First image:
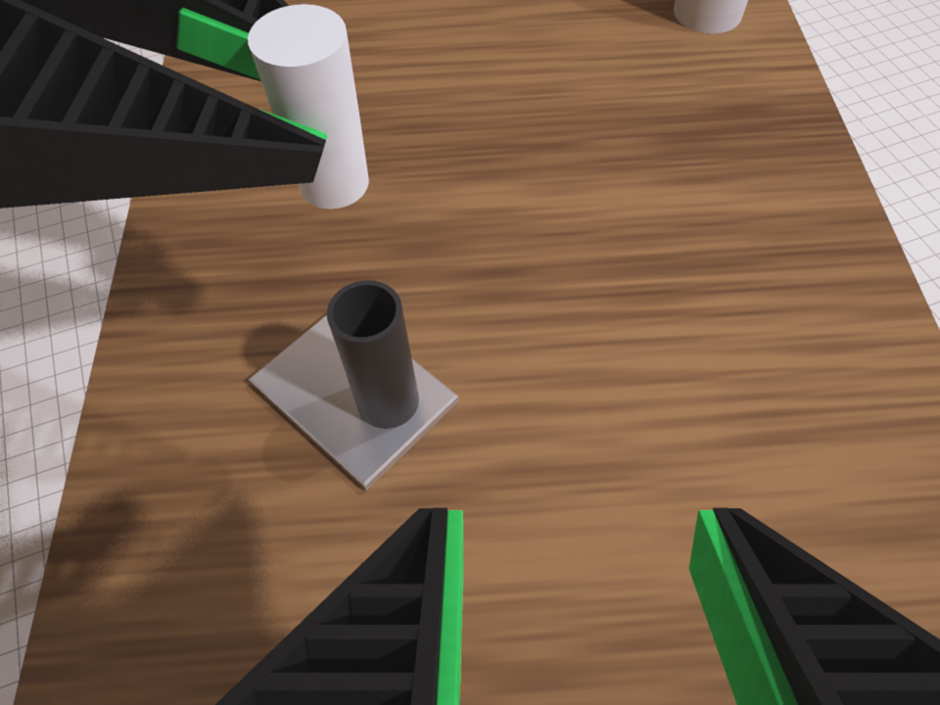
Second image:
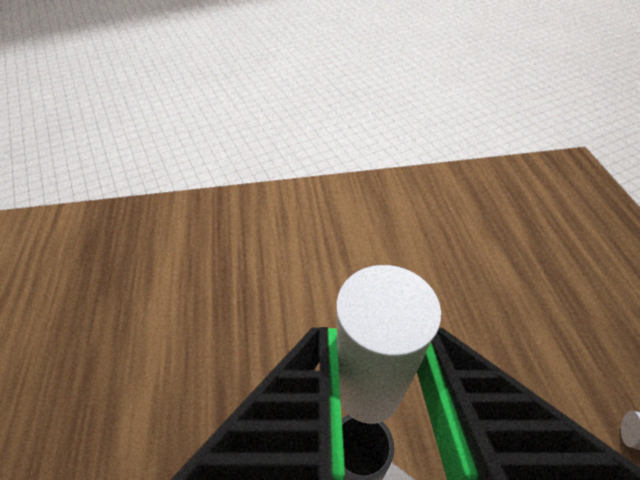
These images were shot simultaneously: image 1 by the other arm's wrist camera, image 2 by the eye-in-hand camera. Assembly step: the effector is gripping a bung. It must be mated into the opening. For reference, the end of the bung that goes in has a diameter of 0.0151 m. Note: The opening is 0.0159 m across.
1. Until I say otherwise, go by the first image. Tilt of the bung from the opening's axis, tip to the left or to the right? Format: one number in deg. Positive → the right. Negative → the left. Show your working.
Tip at (334, 182)
30 mm back along its center line: (302, 55)
If it were straight, that would be at (301, 55)
The difference has a component of 1.2 px to the right
At about 6.02 px/mm, that's 1.2 / 6.02 = 0.2 mm
Its top leans asin(0.2 / 30) = 0° that way
Answer: 0
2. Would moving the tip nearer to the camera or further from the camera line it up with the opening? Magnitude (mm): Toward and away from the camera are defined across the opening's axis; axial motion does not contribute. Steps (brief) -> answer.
The first image: tip at (334, 182), opening at (364, 310)
The second image: tip at (369, 390), opening at (362, 444)
Let g be the gap along the axis, d the offset away from the first image's camera, and s the offset to the right in the first image
s ≈ 0.7 mm
In the first image it looks 26.3 mm out along the axis: 0.59 g + 0.81 d = 26.3
In the second image it looks 10.7 mm out along the axis: 0.26 g - 0.64 d + 0.72 s = 10.7
Solving: g = 42.7 mm, d = 1.4 mm
Answer: 1.4 mm nearer
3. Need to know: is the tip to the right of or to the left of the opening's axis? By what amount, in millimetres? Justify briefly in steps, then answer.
Tip at (334, 182), opening at (364, 310)
Gap along the axis ≈ 42.7 mm
Pushed straight in, it lands at (365, 304)
Its miss has a component of 2.7 px to the right
Scale that way ≈ 4.04 px/mm
Offset = 2.7 / 4.04 = 0.7 mm
Answer: 0.7 mm right
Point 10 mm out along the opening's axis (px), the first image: (358, 286)
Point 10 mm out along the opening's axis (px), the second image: (364, 434)
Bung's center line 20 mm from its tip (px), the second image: (378, 347)
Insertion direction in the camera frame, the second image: [0.00, 0.64, 0.77]
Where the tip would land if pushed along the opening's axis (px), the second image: (356, 444)
